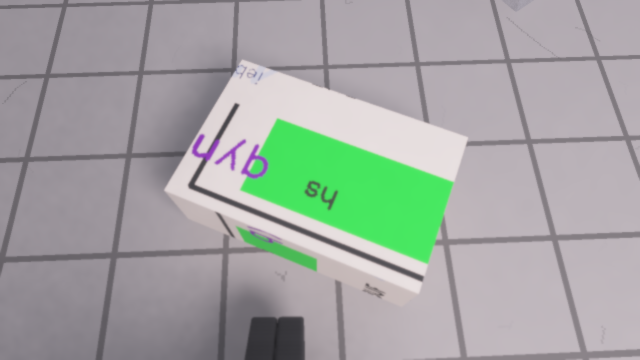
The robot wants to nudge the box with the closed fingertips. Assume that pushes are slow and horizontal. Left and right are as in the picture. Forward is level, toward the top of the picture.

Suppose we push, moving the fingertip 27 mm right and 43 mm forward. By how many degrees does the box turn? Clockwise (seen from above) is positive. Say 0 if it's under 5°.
-38
